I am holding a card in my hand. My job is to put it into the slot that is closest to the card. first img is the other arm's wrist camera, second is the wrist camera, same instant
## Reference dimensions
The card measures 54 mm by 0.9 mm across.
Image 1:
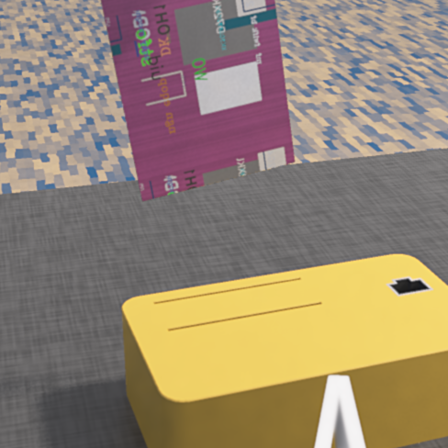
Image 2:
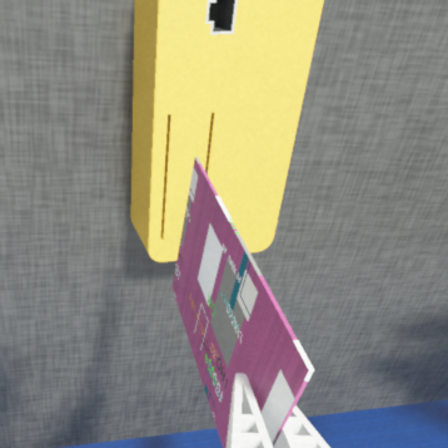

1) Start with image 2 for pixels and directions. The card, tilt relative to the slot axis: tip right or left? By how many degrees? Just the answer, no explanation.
Right, 4°

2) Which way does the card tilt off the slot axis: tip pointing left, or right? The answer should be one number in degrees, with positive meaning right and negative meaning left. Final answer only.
4

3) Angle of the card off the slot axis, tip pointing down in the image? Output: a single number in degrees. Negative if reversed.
-8

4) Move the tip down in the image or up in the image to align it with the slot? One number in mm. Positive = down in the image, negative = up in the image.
-2

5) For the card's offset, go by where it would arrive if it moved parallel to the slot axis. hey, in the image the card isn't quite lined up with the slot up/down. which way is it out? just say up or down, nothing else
down
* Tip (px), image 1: (219, 181)
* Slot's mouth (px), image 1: (228, 290)
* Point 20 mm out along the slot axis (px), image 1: (228, 239)
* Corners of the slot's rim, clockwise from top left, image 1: (156, 301), (296, 277), (297, 279), (157, 303)
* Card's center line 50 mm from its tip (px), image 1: (195, 33)
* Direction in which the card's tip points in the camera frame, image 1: [0.17, 0.89, 0.42]
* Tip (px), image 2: (183, 228)
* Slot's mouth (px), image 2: (165, 182)
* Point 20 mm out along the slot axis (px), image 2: (180, 201)
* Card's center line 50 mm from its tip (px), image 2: (224, 331)
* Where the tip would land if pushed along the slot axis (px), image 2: (153, 187)
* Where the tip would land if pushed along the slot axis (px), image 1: (219, 284)

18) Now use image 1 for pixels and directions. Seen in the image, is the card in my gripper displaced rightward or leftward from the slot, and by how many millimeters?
Leftward, 3 mm
